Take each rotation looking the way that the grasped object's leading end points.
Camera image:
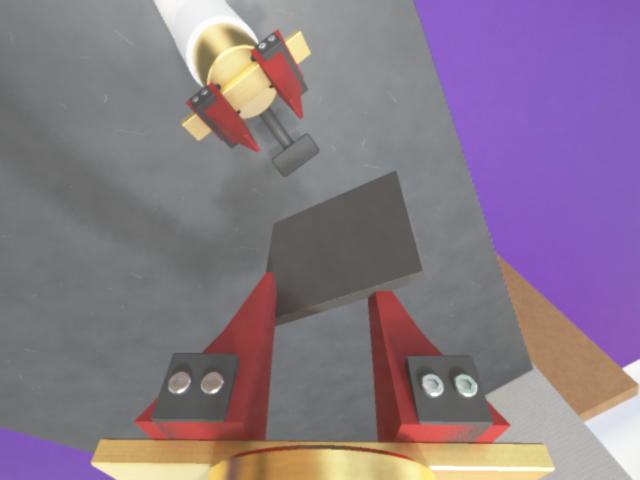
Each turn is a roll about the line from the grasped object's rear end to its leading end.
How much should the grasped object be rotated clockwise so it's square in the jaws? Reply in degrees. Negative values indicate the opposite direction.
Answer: 29.0
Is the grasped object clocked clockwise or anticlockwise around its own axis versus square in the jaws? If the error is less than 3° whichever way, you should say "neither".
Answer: anticlockwise
